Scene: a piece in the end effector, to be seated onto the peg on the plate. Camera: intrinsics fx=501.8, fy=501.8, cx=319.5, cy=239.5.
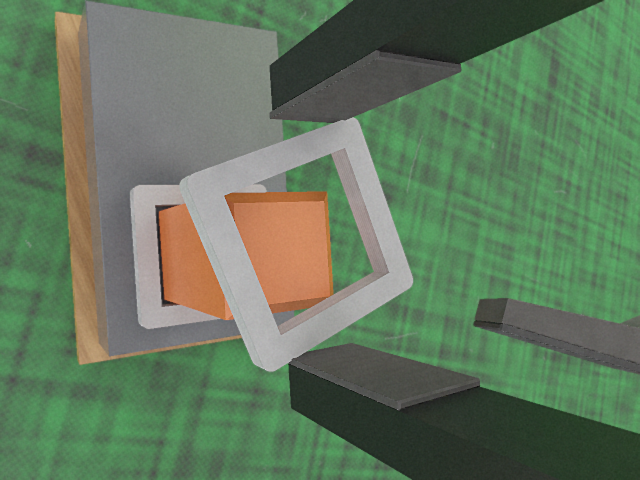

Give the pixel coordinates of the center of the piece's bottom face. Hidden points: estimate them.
[300, 238]
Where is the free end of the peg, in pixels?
[284, 252]
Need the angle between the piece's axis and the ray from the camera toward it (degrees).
28 degrees
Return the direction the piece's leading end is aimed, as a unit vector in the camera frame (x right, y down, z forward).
[-0.50, 0.02, 0.86]
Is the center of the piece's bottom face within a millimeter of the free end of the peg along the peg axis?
yes
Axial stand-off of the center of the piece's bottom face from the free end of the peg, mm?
0 mm
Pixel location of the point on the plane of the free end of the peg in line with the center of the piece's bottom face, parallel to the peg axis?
[300, 238]
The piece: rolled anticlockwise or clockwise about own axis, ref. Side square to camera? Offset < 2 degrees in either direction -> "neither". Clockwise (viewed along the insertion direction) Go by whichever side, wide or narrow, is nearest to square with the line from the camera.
anticlockwise
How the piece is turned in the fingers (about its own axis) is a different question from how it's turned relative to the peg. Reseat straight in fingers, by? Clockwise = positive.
+20°
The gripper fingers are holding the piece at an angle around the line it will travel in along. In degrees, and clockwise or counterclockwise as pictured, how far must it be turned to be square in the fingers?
20 degrees, clockwise
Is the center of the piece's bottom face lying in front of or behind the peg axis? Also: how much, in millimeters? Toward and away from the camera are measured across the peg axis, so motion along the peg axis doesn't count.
behind, 3 mm
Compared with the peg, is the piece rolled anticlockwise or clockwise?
anticlockwise
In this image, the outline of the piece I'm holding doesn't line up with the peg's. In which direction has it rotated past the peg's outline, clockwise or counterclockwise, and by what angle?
Counterclockwise, 20°.
